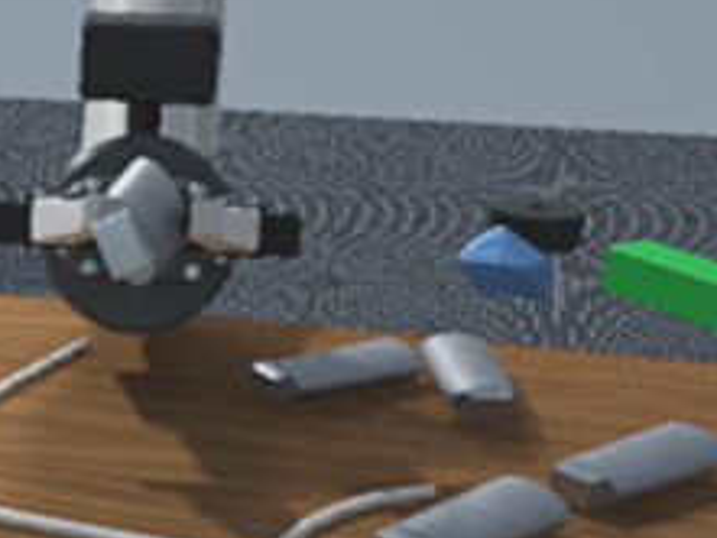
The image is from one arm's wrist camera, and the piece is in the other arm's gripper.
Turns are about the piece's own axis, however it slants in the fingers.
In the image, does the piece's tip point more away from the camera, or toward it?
Toward

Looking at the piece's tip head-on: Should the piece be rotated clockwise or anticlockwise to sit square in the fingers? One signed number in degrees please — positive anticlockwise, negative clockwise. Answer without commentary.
-27.9

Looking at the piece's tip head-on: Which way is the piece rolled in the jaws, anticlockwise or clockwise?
Anticlockwise
